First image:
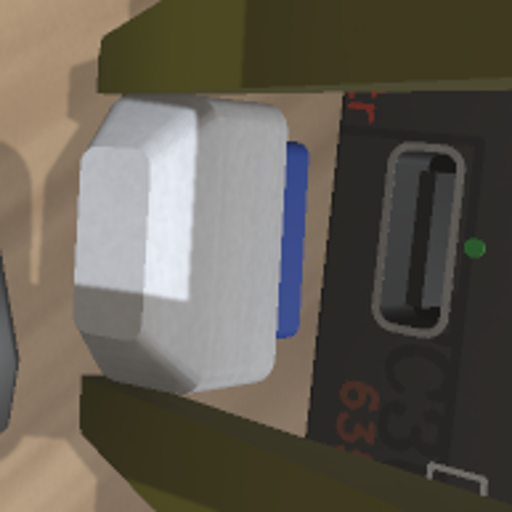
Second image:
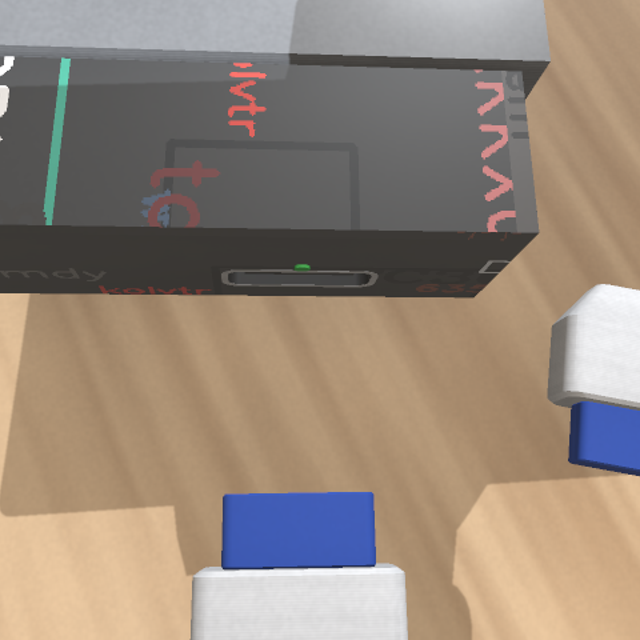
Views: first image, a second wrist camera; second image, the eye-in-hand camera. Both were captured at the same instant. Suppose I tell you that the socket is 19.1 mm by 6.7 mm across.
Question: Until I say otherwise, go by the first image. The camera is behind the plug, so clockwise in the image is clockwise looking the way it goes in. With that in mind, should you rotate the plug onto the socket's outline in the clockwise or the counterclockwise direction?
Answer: Rotate it in the clockwise direction.
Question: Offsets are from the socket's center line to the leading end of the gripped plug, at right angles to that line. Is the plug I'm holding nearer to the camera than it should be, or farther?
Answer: It's farther than it should be.
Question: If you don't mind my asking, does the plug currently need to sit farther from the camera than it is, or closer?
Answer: closer
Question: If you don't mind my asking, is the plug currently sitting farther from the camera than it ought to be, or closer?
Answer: farther
